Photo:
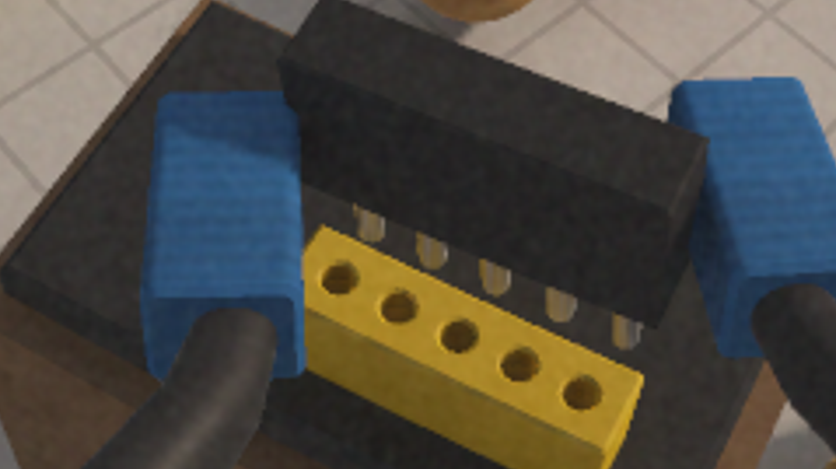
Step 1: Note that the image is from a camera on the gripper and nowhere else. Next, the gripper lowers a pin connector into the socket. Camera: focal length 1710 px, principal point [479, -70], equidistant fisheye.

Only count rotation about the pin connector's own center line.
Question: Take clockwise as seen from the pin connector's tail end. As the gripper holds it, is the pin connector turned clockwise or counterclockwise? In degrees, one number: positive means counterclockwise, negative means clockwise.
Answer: -30.8
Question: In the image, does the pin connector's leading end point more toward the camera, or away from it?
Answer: away
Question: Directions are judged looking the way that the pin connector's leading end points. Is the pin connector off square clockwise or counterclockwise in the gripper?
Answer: clockwise
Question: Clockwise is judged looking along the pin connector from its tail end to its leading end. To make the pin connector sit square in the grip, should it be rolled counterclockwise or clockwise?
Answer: counterclockwise
